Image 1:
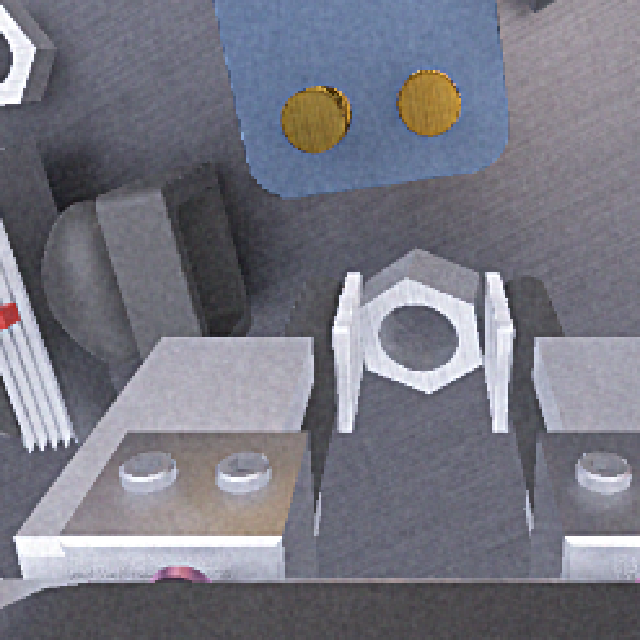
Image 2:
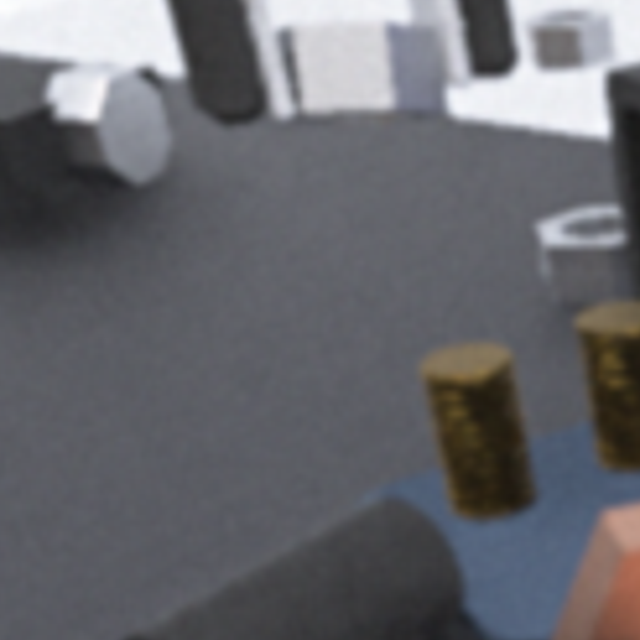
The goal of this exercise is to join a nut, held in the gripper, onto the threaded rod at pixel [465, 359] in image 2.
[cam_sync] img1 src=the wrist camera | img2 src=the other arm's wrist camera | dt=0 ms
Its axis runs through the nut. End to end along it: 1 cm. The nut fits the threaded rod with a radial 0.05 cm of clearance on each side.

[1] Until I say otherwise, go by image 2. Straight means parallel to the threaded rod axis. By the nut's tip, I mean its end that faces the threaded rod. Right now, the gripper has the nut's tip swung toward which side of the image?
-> Left
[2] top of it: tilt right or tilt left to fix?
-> left
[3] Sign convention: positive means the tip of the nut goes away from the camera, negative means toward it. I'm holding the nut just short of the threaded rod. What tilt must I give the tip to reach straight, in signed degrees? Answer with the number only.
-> 16.8
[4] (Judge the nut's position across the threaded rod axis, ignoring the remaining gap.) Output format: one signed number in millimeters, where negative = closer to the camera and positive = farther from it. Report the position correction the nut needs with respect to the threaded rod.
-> -31
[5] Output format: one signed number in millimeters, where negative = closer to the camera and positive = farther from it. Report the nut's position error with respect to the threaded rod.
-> 31
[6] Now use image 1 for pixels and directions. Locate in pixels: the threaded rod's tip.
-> (429, 104)
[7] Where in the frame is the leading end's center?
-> (427, 305)
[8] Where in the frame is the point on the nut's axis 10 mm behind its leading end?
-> (418, 337)
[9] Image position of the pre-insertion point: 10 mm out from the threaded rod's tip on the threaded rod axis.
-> (429, 108)
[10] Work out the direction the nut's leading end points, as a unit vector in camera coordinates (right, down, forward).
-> [0.15, -0.55, 0.82]
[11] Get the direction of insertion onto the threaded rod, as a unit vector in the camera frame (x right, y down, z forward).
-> [0.00, -0.32, 0.95]
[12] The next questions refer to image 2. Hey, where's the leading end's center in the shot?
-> (363, 118)
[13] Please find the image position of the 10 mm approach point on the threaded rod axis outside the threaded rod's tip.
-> (449, 278)
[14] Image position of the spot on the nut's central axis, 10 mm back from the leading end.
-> (353, 32)
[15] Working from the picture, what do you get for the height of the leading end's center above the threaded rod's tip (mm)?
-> 22 mm
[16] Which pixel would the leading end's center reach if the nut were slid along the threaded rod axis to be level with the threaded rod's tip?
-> (399, 289)
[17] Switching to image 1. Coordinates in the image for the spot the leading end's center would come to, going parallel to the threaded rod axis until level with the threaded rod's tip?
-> (427, 272)
